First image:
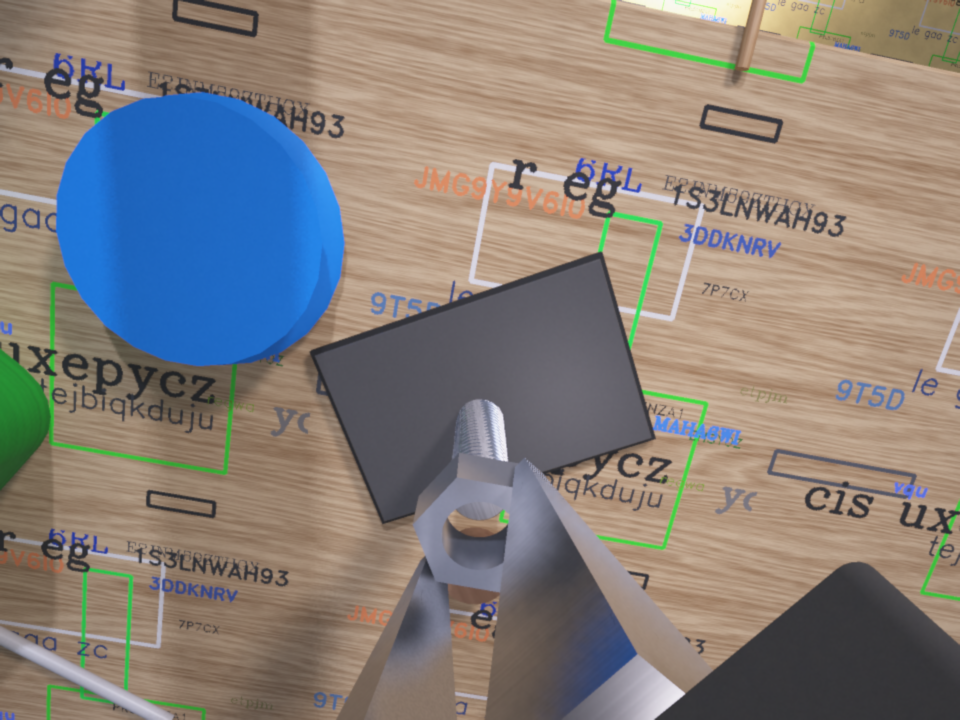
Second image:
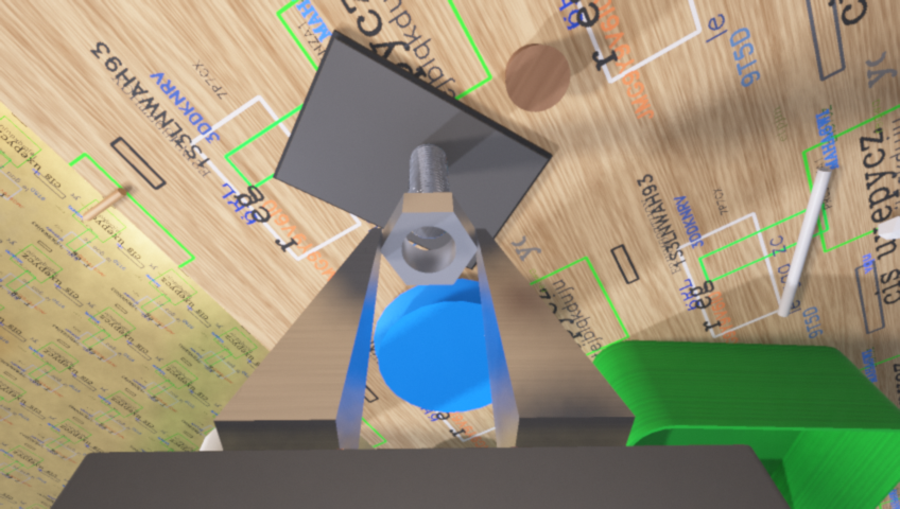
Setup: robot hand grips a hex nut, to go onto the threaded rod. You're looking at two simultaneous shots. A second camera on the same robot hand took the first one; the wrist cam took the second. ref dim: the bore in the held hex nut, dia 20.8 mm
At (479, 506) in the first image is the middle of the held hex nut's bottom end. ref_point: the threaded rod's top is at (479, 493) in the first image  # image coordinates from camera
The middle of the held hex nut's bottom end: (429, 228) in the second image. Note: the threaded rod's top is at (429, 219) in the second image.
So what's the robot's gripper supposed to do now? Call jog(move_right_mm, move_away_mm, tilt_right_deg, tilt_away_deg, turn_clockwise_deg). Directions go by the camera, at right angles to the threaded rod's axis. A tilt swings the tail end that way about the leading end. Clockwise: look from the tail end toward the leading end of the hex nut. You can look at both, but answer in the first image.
jog(-0.1, -0.1, 0, 0, 0)

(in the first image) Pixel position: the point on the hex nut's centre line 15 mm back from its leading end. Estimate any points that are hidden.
(479, 532)

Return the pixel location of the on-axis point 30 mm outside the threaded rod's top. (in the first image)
(479, 546)

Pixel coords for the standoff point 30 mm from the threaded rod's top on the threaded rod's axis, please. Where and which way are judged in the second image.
(429, 257)

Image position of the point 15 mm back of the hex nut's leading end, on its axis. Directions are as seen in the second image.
(428, 247)

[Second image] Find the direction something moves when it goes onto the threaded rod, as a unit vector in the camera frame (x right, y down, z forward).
[-0.04, -0.53, 0.85]

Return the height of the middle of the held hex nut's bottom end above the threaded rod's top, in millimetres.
7.9 mm

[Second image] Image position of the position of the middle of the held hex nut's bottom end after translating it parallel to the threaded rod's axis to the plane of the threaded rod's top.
(429, 219)

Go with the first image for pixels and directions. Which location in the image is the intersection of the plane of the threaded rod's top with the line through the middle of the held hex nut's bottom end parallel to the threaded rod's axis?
(479, 494)
